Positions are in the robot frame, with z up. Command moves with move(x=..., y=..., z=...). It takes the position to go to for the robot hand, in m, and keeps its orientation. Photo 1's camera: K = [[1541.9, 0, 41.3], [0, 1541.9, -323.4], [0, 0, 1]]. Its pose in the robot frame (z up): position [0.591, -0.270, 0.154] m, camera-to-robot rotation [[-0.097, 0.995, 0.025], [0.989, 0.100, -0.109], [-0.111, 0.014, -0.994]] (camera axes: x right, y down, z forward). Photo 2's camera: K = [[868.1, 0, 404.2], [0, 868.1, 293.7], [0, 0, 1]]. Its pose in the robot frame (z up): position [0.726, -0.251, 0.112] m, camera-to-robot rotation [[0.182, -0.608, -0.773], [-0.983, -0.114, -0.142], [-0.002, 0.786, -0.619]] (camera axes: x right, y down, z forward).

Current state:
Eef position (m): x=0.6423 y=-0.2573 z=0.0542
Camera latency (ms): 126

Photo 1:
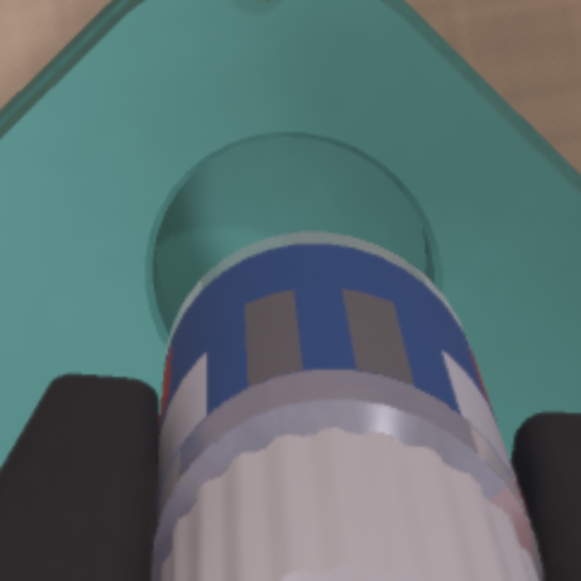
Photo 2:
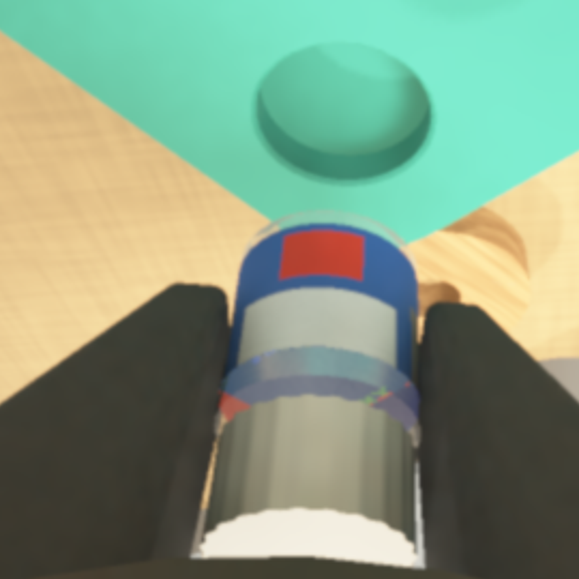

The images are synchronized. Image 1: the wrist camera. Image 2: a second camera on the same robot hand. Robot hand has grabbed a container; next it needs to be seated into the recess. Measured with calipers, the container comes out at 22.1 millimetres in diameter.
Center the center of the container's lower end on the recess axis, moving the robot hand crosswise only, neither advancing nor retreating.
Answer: move(x=0.6454, y=-0.2575, z=0.0542)
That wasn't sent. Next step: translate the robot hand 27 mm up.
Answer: move(x=0.6423, y=-0.2573, z=0.0812)
